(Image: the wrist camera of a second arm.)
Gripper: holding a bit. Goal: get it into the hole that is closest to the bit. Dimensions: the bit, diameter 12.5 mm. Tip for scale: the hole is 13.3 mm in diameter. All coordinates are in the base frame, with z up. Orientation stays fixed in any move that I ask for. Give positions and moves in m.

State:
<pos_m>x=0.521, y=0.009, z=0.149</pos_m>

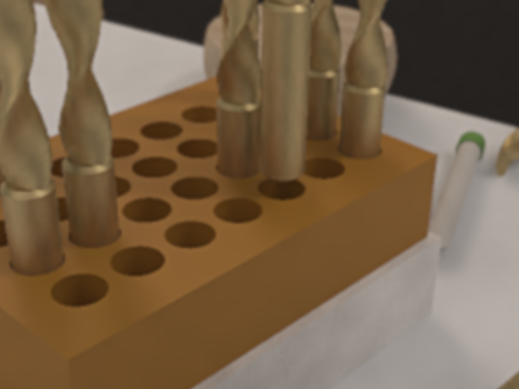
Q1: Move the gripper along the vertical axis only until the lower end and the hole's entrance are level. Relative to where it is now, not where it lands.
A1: x=0.000, y=0.000, z=-0.005
